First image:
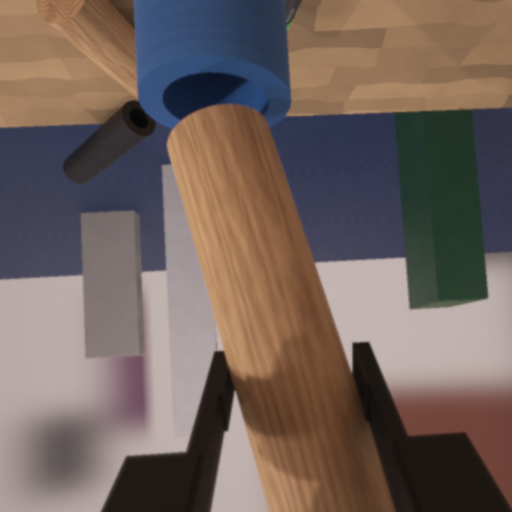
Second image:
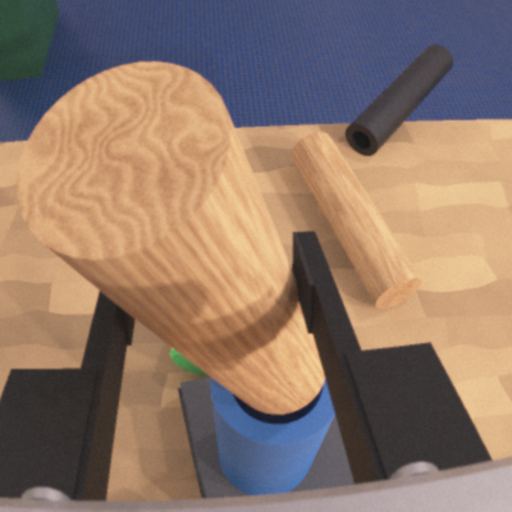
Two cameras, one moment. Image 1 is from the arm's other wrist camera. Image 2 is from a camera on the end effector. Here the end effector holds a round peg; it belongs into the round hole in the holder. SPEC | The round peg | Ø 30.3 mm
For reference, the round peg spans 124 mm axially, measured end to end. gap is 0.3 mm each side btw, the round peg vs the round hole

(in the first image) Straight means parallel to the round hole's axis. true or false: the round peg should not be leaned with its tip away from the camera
true
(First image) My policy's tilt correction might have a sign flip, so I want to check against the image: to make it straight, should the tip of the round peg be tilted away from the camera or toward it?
The tip should be tilted toward the camera.
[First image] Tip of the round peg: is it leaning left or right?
Left.
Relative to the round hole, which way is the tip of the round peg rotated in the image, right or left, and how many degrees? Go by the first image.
Left, 13 degrees
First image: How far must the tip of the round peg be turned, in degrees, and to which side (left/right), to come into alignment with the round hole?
13 degrees, right
